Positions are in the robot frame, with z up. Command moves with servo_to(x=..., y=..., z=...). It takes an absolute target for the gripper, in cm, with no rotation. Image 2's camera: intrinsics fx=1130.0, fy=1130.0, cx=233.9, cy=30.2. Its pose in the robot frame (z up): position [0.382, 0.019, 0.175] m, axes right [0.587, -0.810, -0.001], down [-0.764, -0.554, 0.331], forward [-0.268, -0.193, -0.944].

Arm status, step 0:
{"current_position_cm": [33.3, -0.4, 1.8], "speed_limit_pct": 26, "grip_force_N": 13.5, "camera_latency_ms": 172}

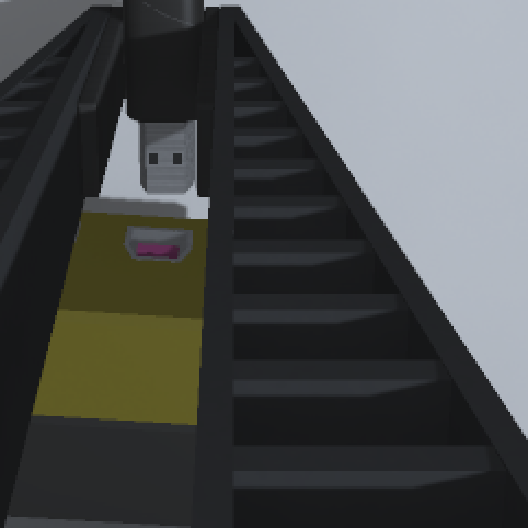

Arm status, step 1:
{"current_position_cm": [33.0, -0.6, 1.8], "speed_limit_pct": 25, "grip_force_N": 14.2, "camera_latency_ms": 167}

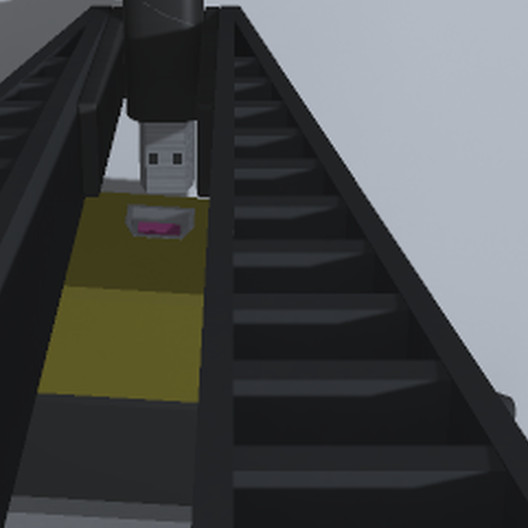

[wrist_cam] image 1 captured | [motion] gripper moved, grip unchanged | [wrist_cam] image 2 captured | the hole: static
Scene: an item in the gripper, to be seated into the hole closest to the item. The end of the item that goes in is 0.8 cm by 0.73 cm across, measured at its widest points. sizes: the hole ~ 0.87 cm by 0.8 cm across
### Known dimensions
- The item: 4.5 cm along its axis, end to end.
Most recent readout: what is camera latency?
167 ms

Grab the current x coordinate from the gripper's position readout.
33.0 cm

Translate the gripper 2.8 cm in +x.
servo_to(x=35.8, y=-0.6, z=1.8)
